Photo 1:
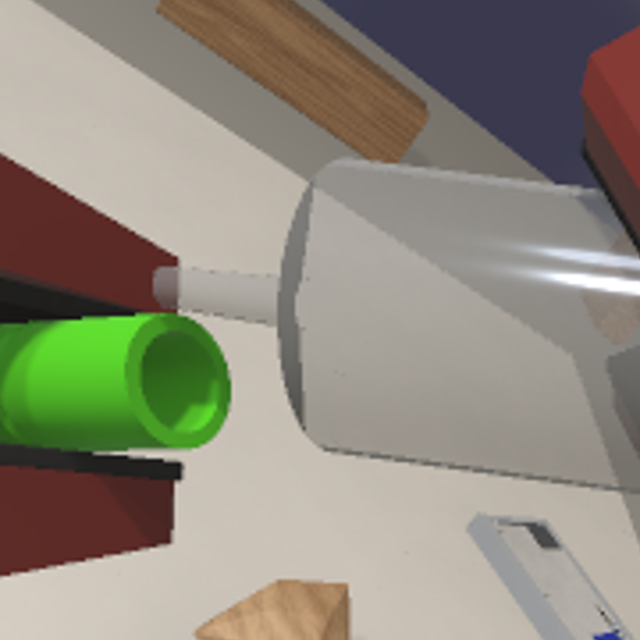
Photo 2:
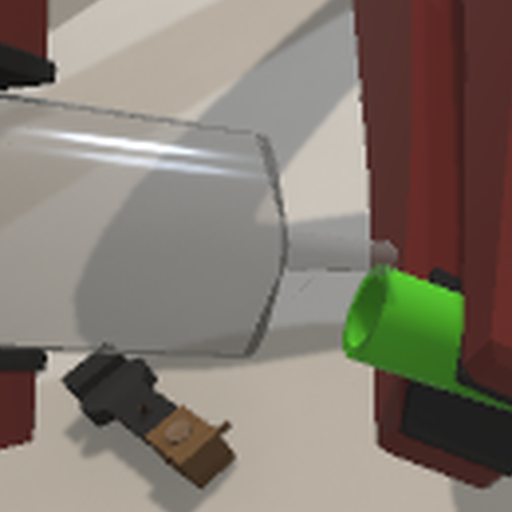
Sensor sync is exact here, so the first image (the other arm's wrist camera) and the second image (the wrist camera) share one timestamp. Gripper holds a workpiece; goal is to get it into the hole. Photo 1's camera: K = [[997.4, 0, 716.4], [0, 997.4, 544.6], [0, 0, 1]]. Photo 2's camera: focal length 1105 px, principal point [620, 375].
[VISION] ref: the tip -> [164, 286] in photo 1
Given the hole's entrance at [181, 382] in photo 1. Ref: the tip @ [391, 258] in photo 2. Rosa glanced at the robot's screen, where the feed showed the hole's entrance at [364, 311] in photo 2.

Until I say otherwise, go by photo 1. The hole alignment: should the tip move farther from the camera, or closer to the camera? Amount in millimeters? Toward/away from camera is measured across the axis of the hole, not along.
farther, 0.5 mm
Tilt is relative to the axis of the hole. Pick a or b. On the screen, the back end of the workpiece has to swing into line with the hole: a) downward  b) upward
b
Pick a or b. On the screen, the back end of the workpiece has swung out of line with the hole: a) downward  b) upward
a
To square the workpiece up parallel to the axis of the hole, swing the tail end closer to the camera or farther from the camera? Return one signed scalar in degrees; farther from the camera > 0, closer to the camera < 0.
-11
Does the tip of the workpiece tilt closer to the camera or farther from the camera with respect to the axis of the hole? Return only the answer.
closer
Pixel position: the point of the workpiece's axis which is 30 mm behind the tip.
[584, 341]
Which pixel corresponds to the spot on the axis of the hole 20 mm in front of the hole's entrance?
[424, 371]
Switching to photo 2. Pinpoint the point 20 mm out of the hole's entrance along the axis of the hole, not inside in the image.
[156, 238]
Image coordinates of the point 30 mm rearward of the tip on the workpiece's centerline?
[34, 225]
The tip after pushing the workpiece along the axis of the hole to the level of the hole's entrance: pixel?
[396, 260]
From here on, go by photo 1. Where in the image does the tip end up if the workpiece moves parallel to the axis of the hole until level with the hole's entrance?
[158, 287]
